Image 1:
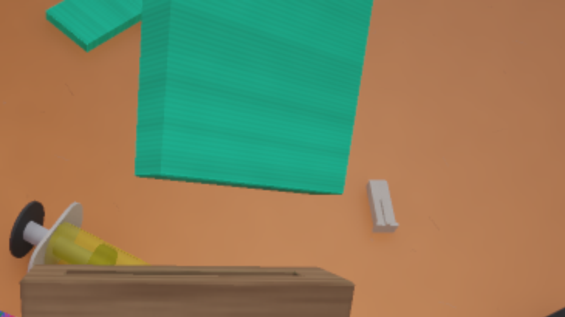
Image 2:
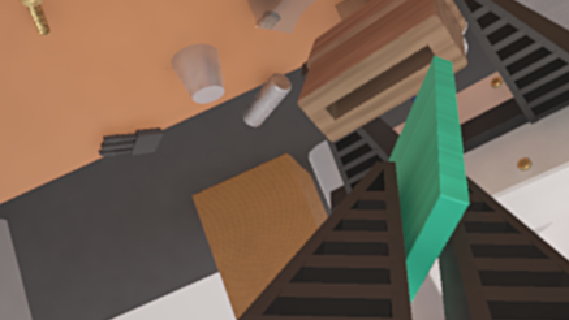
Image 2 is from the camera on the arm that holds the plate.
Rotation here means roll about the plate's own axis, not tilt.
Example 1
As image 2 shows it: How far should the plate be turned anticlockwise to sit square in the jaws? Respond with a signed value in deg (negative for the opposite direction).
17
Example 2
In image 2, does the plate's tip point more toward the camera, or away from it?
Away
